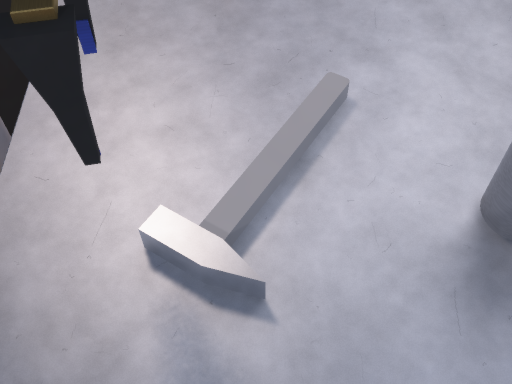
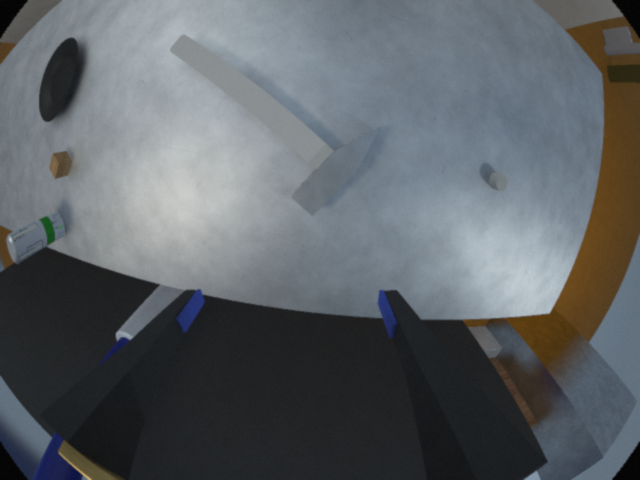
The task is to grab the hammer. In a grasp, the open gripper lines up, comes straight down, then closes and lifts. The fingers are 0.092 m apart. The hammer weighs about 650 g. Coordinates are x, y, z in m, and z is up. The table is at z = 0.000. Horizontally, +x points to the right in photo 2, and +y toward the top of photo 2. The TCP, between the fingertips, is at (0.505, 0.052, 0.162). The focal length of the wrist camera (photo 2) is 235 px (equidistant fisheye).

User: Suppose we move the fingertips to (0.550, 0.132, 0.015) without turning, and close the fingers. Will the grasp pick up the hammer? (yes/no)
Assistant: no

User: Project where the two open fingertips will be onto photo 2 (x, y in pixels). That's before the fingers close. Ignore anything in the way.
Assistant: (301, 141) and (390, 142)

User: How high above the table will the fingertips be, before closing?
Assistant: 0.015 m

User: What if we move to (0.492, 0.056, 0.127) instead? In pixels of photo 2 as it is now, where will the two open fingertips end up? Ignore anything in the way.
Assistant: (206, 259) and (345, 259)

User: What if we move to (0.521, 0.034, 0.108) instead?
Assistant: (257, 275) and (380, 273)

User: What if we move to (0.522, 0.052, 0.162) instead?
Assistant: (231, 297) and (409, 294)

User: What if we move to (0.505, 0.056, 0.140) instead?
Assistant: (216, 270) and (370, 269)

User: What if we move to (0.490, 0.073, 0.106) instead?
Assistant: (211, 226) and (340, 222)

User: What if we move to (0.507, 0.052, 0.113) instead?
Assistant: (233, 257) and (365, 255)

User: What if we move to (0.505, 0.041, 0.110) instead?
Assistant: (234, 268) and (360, 267)

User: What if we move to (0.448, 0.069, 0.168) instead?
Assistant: (116, 268) and (257, 274)
